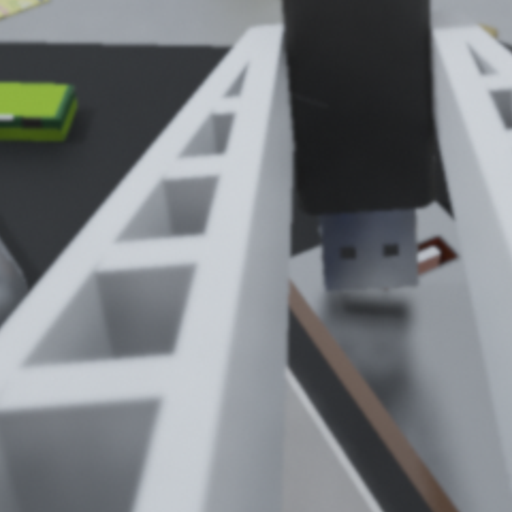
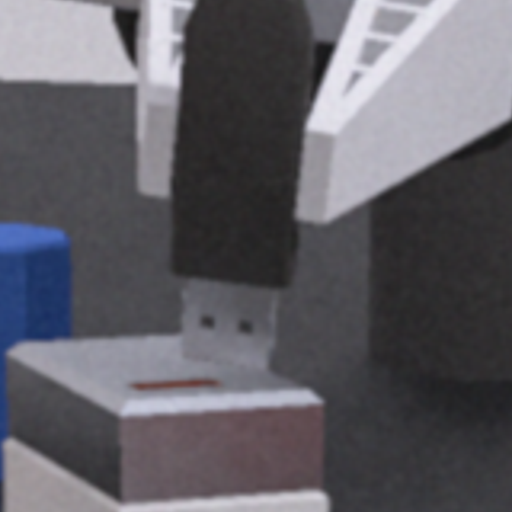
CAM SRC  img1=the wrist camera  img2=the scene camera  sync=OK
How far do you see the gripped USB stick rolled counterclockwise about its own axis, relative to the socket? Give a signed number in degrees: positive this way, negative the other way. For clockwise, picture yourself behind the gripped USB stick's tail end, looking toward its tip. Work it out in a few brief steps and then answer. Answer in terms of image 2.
Across its tip, its midline runs from (182, 352) to (270, 364)
Matched to the socket, that would run from (185, 361) to (267, 355)
So it's rolled about 30° clockwise
Final answer: -30
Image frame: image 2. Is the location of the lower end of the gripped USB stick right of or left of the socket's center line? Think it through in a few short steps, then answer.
Tip at (226, 358), socket at (174, 384)
Gap along the axis ≈ 2.8 mm
Pushed straight in, it lands at (226, 378)
Its miss has a component of 51.7 px right
Scale that way ≈ 7.4 px/mm
Offset = 51.7 / 7.4 = 7.0 mm
Final answer: right
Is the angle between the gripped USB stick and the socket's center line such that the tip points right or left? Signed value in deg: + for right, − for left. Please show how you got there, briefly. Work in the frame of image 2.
Tip at (226, 358)
30 mm back along its center line: (241, 144)
If it were straight, that would be at (226, 132)
The difference has a component of 14.5 px right
At about 7.58 px/mm, that's 14.5 / 7.58 = 1.9 mm
Its tail end leans asin(1.9 / 30) = 4° that way, so its tip points left
Final answer: -4
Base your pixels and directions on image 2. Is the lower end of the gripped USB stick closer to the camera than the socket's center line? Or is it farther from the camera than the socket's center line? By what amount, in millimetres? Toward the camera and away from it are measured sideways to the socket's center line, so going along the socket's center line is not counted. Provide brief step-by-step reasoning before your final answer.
Image 2: tip at (226, 358), socket at (174, 384)
Image 1: tip at (370, 279), socket at (412, 262)
Let g be the gap along the axis, d the offset away from image 2's camera, and s the offset to the right in image 2
s ≈ 7.0 mm
In image 2 it looks 3.6 mm out along the axis: 0.98 g + 0.18 d = 3.6
In image 1 it looks -2.9 mm out along the axis: 0.71 g - 0.67 d - 0.22 s = -2.9
Solving: g = 2.8 mm, d = 5.0 mm
Final answer: farther, 5.0 mm
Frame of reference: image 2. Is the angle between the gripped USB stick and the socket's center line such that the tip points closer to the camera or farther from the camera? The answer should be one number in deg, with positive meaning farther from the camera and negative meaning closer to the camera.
12
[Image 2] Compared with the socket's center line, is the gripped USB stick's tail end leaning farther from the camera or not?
no
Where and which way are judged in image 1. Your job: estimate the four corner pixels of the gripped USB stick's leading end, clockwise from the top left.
(323, 272), (415, 266), (419, 287), (323, 293)
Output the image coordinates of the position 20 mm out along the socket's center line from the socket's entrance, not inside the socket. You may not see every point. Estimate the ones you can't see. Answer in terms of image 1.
(426, 145)
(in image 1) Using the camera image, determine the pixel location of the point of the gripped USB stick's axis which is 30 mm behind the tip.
(359, 62)
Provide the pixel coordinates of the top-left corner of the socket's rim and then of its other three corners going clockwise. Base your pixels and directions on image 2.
(125, 384), (210, 379), (223, 385), (137, 390)
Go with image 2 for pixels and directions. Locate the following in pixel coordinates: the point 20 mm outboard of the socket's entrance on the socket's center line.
(173, 234)
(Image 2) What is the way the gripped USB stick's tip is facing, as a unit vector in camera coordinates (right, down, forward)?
[-0.11, 0.84, 0.53]
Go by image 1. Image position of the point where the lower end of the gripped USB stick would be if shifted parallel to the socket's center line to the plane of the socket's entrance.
(369, 295)
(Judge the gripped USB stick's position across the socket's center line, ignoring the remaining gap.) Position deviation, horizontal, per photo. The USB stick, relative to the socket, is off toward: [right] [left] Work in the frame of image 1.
Left
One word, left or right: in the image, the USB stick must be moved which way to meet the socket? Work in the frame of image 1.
right
